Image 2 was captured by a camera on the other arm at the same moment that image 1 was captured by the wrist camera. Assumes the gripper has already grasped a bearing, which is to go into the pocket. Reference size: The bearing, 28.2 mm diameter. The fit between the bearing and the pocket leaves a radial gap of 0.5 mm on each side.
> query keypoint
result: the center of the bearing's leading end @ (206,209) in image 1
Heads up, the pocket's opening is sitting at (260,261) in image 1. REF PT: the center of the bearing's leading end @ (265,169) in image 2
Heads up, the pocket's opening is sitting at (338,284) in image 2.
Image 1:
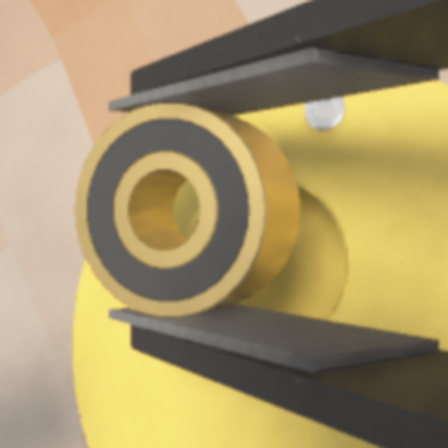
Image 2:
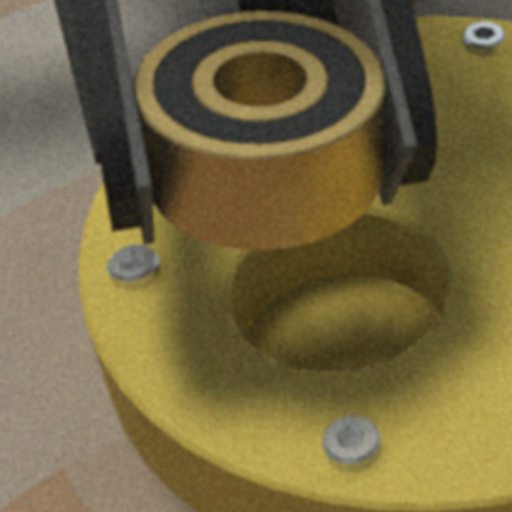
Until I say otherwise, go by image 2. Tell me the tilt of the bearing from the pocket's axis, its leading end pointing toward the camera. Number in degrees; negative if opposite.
1

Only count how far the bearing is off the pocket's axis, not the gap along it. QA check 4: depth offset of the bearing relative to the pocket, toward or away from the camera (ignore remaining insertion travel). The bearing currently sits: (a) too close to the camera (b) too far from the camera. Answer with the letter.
a
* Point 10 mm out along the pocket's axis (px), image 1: (237,260)
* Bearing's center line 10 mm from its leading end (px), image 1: (174,209)
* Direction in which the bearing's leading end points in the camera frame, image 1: [0.48, 0.00, 0.88]
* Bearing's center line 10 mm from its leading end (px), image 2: (261,102)
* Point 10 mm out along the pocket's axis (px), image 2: (332,230)
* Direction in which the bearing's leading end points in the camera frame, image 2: [-0.05, 0.74, 0.67]
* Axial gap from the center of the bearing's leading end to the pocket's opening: 22 mm
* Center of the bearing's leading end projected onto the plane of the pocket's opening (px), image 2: (285,296)
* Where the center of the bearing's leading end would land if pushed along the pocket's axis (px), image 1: (261,220)
